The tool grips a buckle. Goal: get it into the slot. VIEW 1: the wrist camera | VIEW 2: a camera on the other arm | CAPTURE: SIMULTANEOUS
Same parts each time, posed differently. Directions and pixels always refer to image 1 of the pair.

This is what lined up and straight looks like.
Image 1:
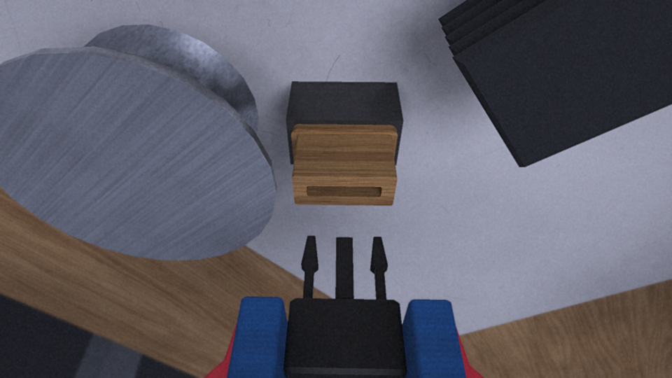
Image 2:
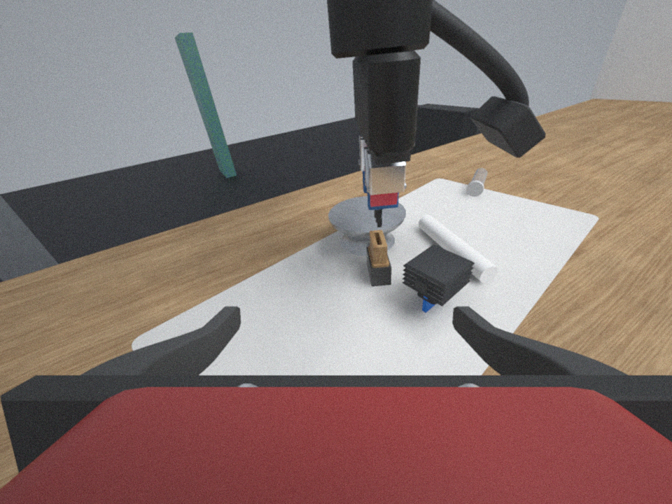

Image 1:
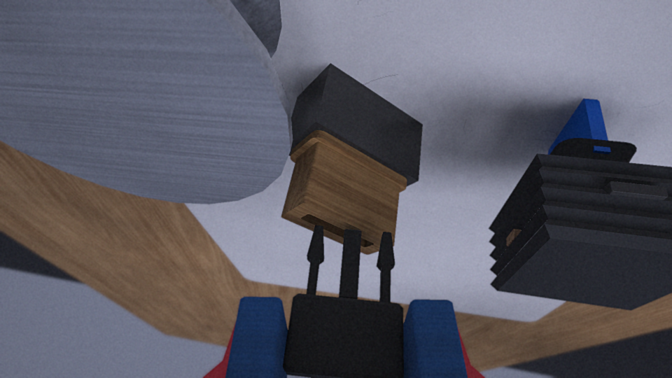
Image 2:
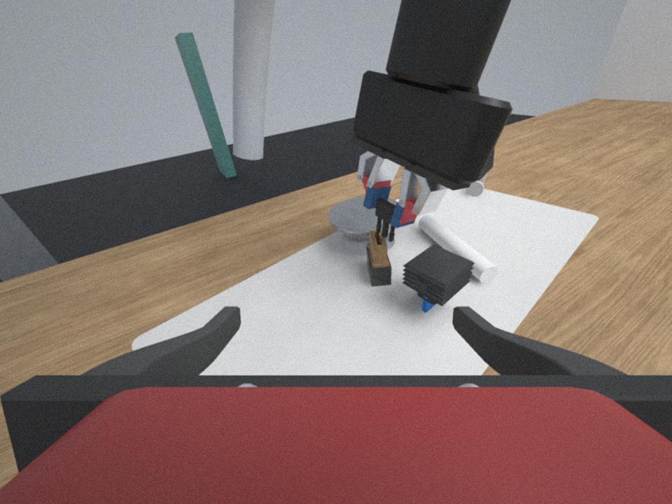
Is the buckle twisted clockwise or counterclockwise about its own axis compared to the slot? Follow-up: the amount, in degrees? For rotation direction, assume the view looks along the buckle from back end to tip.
Counterclockwise, 33°
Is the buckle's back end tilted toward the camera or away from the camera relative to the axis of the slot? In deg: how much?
Toward, 3°
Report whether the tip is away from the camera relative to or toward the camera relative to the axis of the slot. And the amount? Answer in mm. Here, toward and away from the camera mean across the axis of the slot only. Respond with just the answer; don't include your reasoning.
Toward, 5.0 mm
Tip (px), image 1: (352, 232)
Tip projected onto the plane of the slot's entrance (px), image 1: (353, 226)
